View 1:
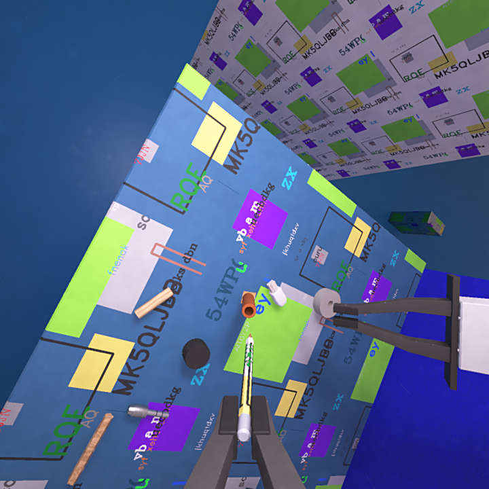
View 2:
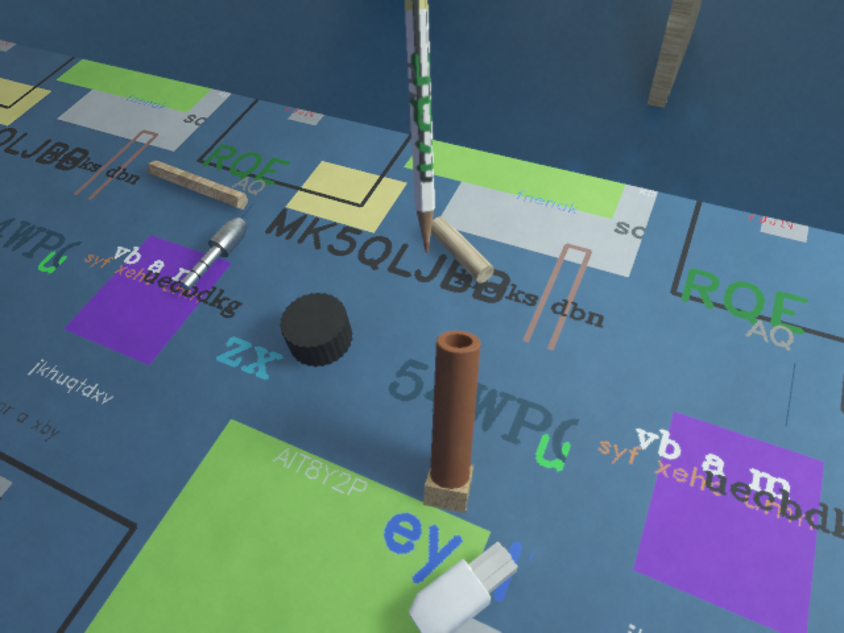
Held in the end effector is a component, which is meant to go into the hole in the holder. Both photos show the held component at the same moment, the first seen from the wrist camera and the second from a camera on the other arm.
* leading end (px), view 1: [250, 333]
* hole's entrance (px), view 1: [249, 311]
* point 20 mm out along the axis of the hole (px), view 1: [249, 316]
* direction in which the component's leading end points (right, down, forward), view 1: [0.05, -0.07, 1.00]
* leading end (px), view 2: [426, 252]
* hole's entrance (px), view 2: [458, 340]
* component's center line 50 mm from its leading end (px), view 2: [420, 101]
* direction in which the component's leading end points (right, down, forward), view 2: [0.05, 0.91, 0.40]
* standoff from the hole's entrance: 35.3 mm
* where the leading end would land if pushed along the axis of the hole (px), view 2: [423, 341]
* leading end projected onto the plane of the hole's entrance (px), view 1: [249, 322]
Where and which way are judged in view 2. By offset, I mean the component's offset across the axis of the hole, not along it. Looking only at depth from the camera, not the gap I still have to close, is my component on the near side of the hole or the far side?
It's on the near side.
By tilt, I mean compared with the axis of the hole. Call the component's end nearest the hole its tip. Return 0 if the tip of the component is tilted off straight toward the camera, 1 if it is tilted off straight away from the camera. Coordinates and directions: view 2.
0
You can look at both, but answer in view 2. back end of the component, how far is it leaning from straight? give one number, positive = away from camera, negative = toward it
+3°
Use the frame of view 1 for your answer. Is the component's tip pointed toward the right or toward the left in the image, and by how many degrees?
Toward the right, 3°
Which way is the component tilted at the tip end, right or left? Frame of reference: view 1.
Right
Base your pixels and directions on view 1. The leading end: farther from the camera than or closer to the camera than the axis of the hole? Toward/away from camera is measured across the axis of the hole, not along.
farther
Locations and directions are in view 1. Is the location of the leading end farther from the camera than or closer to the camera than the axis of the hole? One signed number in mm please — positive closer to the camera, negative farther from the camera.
-13.1
